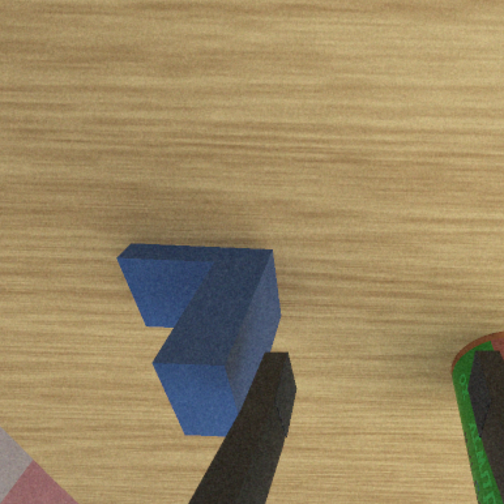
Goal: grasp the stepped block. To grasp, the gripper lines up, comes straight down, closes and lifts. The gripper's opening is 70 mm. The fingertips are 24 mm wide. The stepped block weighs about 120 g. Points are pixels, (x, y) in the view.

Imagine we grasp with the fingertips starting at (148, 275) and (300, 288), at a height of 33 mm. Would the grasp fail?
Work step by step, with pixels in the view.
Way in: clear.
The fingers overlap it by 41 mm from their tips.
Width at the pads: 26 mm
Once gripped, the pads press on it head-on.
Weight: about 120 g
Center of mass: (219, 320), 27 mm horizontally from the middle of where it's gripped
The pads can hold that.
Answer: No
